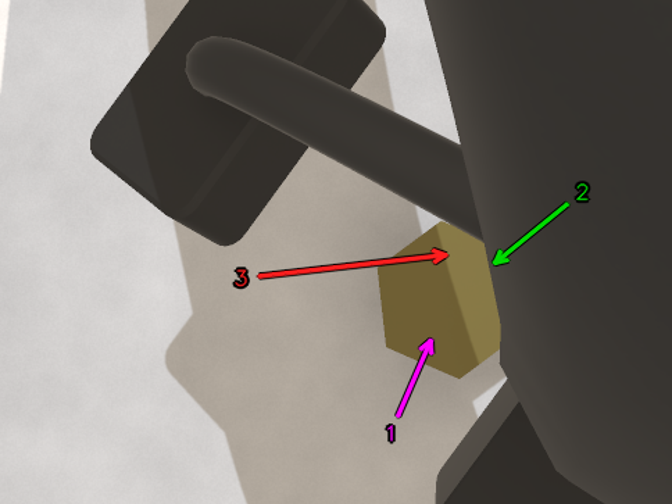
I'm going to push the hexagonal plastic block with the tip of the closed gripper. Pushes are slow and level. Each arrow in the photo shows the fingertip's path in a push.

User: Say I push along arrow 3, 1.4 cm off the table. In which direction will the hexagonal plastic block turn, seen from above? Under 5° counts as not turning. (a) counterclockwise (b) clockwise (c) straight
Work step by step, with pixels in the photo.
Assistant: The push goes from (259, 276) to (445, 254).
In the photo, it goes mostly right.
The center of mass is at (450, 300).
The push's line passes above the center of mass.
Pushing right, above the center of mass, turns it clockwise.
Answer: b
